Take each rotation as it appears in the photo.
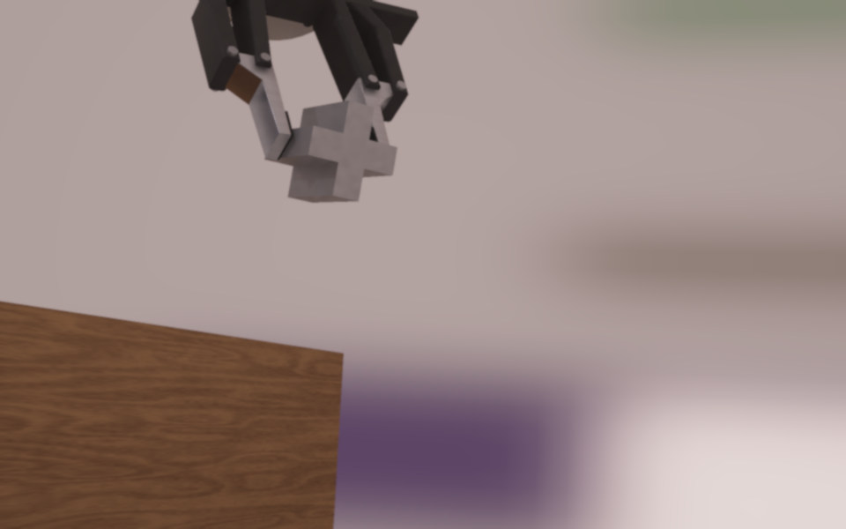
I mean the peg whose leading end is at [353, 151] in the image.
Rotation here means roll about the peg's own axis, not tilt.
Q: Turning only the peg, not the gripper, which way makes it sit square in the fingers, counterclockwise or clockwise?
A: Counterclockwise
